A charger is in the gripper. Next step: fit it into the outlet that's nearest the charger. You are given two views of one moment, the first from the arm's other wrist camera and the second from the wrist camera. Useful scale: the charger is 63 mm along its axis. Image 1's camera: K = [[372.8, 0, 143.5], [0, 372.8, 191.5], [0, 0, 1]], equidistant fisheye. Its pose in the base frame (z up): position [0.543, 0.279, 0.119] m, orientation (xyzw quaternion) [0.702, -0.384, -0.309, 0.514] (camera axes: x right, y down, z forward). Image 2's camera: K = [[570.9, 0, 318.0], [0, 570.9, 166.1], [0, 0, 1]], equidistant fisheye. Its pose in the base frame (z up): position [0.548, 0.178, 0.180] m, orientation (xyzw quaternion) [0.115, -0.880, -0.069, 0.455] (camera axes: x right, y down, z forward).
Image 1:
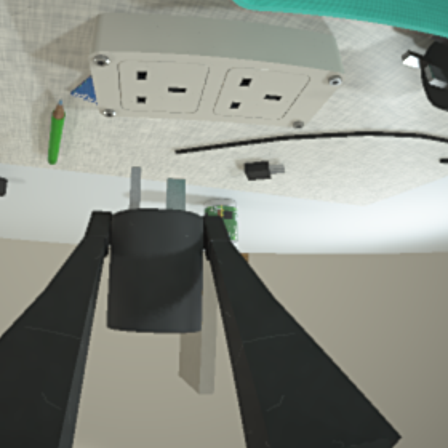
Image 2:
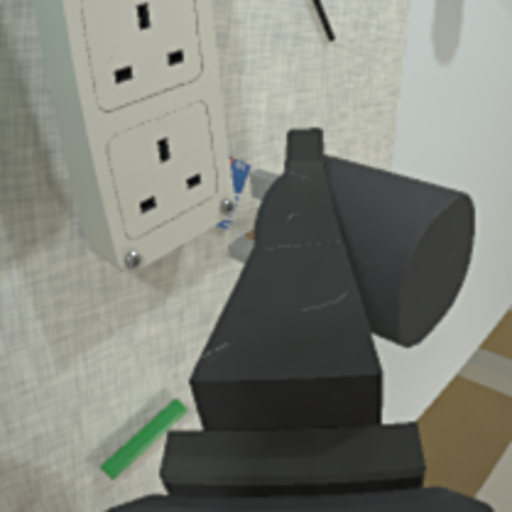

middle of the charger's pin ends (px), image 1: [158, 178]
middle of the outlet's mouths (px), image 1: [161, 89]
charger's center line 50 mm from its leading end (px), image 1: [154, 296]
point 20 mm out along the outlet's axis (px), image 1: [160, 126]
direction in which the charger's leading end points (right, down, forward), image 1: [0.04, -0.96, 0.29]
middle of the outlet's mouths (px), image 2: [167, 169]
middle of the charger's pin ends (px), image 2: [256, 204]
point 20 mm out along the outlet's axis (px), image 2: [203, 183]
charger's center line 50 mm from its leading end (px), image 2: [396, 255]
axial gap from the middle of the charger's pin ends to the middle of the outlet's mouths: 45.1 mm
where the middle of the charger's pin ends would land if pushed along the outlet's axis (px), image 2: [167, 170]
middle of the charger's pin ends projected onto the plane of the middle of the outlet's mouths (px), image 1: [160, 89]
